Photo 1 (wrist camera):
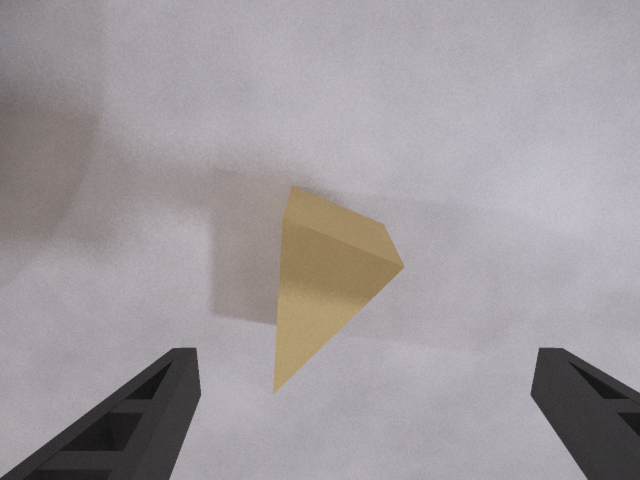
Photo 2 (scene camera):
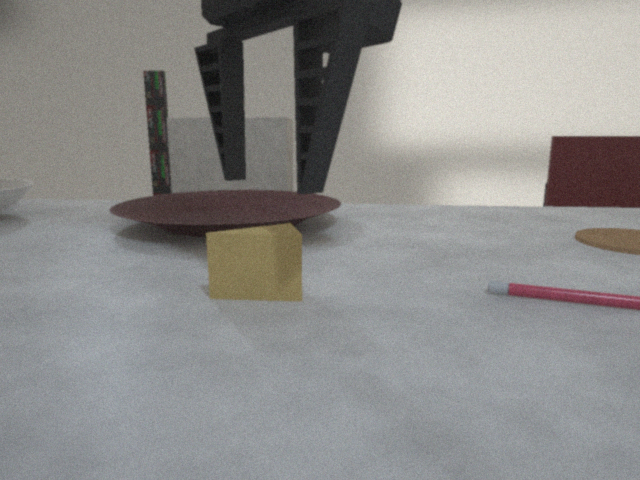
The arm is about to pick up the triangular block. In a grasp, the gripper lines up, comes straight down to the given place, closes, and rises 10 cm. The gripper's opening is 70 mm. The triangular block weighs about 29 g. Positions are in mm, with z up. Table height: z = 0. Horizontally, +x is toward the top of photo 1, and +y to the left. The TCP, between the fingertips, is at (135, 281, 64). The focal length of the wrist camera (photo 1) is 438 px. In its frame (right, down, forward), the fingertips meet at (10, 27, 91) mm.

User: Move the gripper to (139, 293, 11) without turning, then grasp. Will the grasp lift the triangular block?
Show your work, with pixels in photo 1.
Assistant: Open fingertips: (202, 262) and (421, 263)
Their height above the table: 11 mm
Way in: clear.
The fingers overlap it by 27 mm from their tips.
Width at the pads: 26 mm
Once gripped, the pads press on it about 20° from head-on.
Weight: about 29 g
Center of mass: (318, 269), 3 mm horizontally from the middle of where it's gripped
The pads can hold that.
Answer: Yes.

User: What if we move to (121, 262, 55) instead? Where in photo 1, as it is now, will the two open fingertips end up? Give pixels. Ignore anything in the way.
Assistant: (290, 397) and (583, 397)

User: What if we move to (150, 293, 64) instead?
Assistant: (131, 309) and (484, 309)

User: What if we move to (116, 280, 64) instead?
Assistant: (211, 445) and (525, 445)
